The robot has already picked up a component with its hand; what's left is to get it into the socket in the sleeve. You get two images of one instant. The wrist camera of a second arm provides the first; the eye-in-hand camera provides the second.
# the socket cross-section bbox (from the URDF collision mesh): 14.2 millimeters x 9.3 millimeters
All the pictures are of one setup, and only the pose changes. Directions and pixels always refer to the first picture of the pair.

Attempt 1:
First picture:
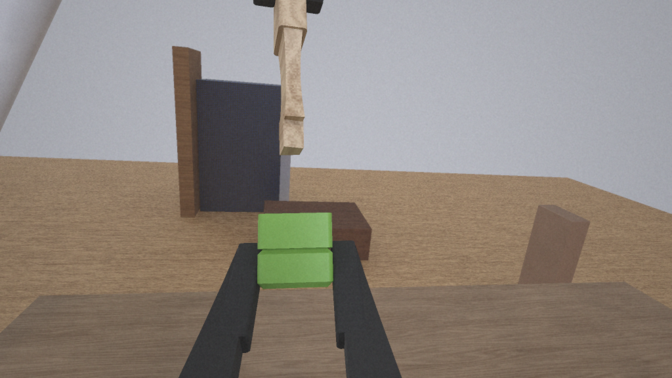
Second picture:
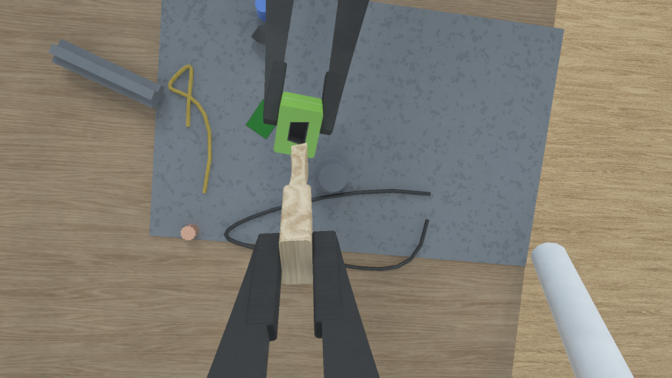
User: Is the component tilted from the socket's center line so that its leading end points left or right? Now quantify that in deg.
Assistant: Right, 1°

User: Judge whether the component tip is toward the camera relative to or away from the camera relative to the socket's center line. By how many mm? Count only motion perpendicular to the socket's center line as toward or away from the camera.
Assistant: Toward, 0.9 mm

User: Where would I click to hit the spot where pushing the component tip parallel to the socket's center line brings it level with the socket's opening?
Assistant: (291, 217)

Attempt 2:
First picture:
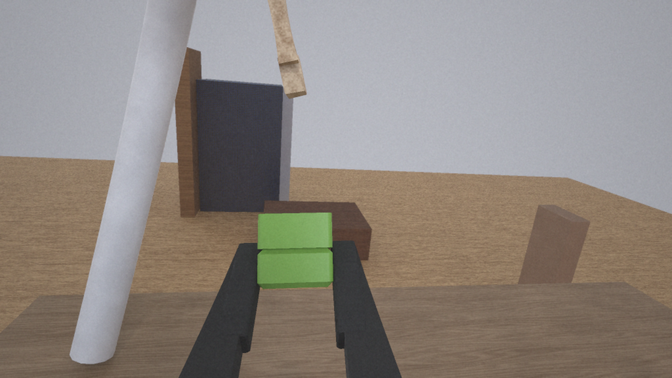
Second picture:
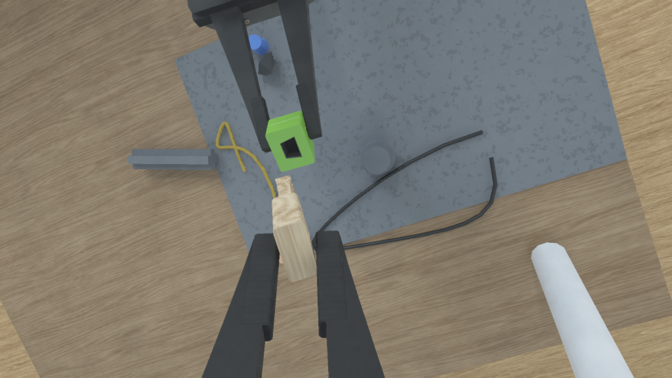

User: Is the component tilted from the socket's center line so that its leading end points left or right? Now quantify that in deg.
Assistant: Right, 12°

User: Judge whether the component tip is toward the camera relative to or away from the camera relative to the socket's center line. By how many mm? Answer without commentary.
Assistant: Toward, 1.6 mm

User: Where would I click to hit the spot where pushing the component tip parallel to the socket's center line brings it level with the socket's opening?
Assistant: (297, 217)
